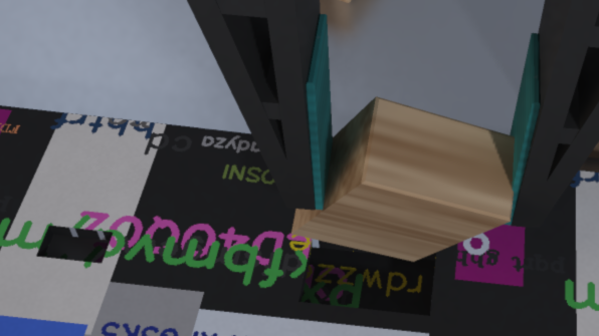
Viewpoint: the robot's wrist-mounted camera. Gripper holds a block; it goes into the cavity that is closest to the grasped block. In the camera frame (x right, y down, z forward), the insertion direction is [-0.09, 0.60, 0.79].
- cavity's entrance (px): [369, 276]
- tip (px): [359, 213]
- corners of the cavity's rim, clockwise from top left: [311, 238], [436, 251], [429, 315], [298, 301]
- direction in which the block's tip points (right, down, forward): [-0.41, 0.22, 0.89]
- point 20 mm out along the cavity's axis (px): [370, 210]
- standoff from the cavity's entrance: 1.25 cm
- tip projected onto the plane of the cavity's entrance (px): [358, 253]
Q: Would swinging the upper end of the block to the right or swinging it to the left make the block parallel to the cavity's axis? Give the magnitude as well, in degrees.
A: left, 18°
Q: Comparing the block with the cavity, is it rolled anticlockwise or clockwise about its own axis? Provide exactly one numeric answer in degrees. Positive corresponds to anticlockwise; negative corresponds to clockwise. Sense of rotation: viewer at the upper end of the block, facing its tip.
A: +2
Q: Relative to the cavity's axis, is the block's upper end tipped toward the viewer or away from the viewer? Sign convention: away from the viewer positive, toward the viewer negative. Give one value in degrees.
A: -23
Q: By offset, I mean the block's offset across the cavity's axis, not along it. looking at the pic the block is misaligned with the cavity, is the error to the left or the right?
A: to the left
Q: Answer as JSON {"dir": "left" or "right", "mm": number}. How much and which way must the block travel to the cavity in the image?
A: {"dir": "right", "mm": 1.9}
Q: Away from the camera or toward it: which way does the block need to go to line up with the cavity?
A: toward
